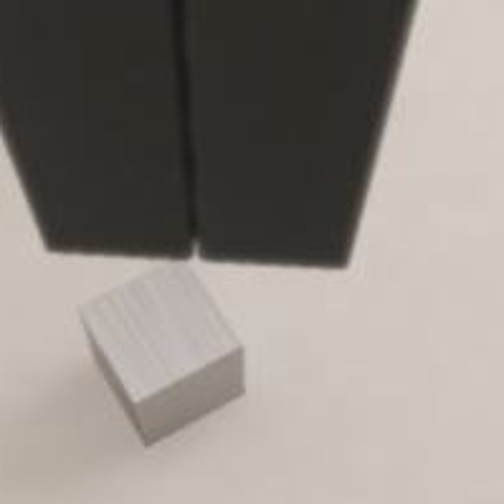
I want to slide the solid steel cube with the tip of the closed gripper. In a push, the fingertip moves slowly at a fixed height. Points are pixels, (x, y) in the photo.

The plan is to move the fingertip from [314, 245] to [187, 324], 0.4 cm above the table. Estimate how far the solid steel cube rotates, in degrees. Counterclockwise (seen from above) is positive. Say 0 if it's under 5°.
34

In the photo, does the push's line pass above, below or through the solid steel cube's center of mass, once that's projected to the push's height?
Above it

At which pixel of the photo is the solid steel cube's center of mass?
[164, 352]

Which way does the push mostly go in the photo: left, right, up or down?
left
